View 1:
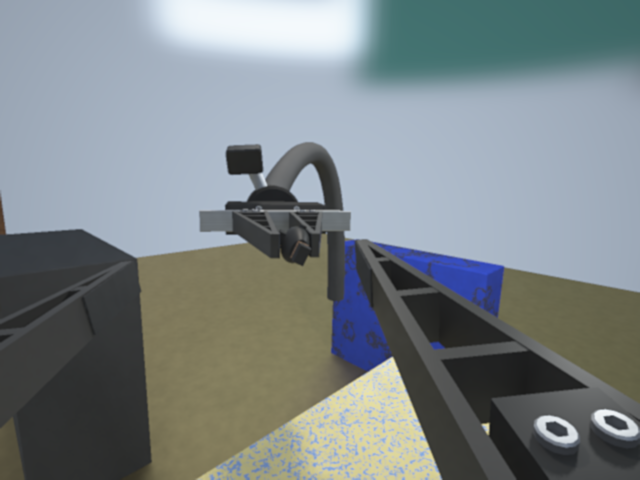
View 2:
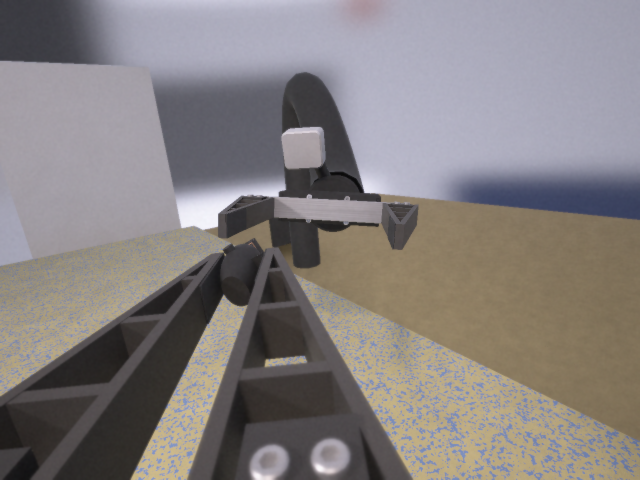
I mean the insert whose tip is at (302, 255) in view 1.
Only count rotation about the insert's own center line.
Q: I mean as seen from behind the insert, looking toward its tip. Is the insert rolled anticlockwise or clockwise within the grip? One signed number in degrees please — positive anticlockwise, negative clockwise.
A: +25
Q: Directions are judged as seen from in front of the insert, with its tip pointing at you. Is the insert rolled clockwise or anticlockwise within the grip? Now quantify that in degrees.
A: Clockwise, 25°
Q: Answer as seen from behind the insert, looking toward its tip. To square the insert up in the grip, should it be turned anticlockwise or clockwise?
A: Clockwise
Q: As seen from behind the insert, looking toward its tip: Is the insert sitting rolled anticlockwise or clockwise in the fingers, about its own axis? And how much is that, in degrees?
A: Anticlockwise, 25°
